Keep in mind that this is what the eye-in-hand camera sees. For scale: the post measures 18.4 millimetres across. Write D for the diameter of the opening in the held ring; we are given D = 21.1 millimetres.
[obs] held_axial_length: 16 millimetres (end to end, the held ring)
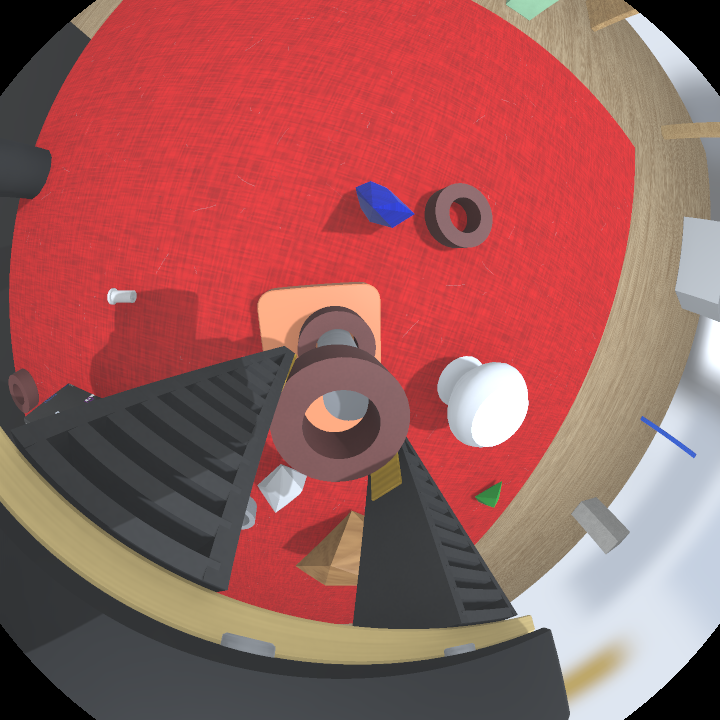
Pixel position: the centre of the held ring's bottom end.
(335, 403)
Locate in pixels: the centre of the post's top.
(351, 396)
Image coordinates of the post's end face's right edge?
(378, 389)
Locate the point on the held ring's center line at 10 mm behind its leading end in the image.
(339, 417)
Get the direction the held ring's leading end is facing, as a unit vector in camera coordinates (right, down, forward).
[-0.18, -0.26, 0.95]
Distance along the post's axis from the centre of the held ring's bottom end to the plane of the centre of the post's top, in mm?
1.9 mm
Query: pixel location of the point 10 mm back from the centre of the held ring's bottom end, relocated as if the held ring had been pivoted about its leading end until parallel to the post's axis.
(339, 420)
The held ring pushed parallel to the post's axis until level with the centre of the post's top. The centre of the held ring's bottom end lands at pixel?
(335, 400)
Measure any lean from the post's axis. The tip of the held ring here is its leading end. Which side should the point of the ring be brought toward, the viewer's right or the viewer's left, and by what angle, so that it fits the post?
The viewer's right, 2°
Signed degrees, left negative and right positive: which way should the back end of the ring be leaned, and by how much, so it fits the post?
-2°
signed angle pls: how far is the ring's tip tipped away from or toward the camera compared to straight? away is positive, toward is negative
+5°
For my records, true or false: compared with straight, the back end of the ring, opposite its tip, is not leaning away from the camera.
True
